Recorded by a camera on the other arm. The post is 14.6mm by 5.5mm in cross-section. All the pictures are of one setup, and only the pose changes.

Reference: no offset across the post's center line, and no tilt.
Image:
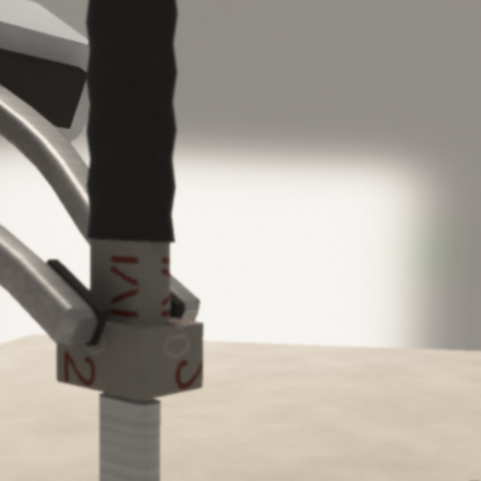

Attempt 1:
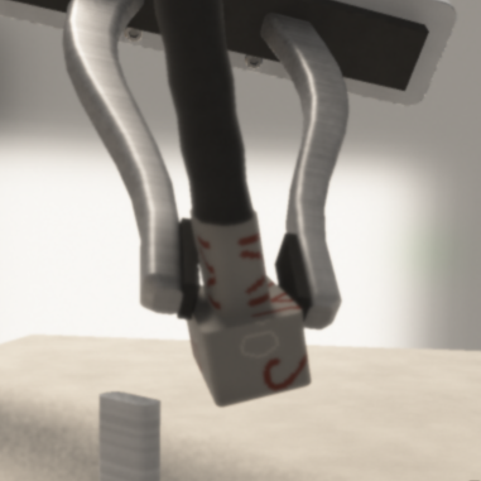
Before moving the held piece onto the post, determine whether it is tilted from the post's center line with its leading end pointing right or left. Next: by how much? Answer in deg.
right, 11°
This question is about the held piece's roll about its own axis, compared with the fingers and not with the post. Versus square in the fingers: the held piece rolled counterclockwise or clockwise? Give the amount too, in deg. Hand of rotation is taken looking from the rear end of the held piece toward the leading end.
counterclockwise, 2°
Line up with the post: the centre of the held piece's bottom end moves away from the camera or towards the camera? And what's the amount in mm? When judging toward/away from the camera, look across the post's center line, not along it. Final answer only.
away, 19.4 mm
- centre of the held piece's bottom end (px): [248, 369]
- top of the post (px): [129, 398]

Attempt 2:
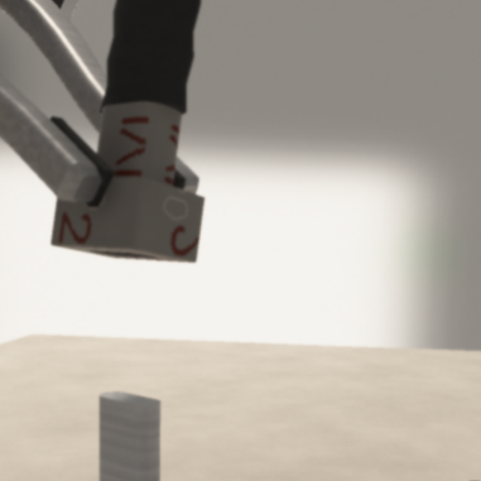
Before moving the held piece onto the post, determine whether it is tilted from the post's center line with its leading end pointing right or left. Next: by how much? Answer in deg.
left, 7°
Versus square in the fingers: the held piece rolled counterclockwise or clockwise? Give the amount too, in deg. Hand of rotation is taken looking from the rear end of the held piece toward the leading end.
clockwise, 4°
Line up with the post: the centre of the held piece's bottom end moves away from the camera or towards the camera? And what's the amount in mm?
towards, 1.6 mm
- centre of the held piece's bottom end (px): [123, 254]
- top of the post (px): [129, 398]

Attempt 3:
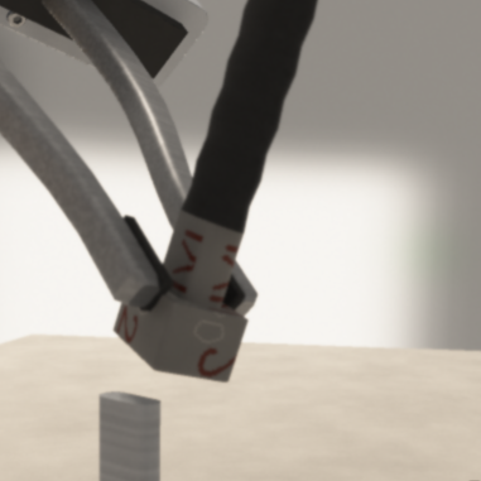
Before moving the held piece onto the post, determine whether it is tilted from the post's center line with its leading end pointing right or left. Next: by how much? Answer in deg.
left, 16°
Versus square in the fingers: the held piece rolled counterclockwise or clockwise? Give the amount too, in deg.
clockwise, 21°
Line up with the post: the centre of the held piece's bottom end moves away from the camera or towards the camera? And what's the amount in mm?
towards, 0.7 mm
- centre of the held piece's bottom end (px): [168, 356]
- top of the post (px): [129, 398]

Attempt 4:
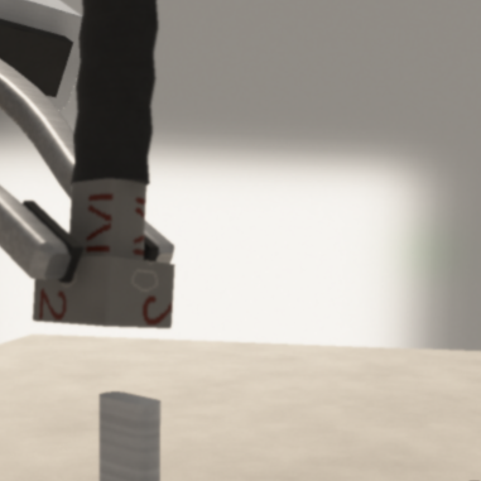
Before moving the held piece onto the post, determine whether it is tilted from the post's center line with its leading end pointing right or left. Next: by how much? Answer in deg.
left, 3°
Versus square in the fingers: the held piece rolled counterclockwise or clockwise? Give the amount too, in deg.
clockwise, 3°
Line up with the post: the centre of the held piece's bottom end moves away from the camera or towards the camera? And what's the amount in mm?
towards, 6.3 mm
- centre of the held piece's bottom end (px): [101, 325]
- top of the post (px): [129, 398]

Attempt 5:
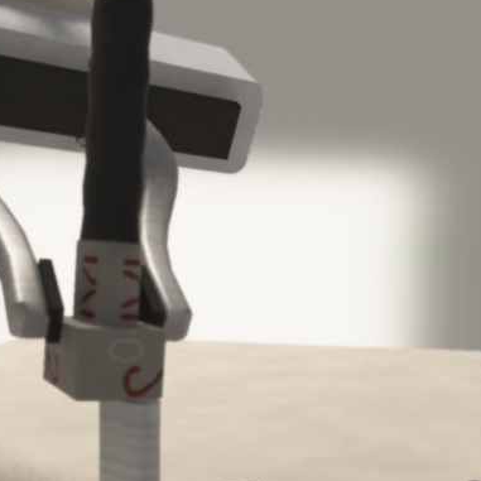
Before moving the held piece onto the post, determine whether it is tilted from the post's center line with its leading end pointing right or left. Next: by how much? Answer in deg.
left, 3°
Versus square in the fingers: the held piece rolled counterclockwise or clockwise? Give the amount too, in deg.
counterclockwise, 3°
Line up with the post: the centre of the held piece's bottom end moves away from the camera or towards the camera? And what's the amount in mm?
away, 1.0 mm
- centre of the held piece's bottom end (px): [100, 388]
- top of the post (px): [129, 398]
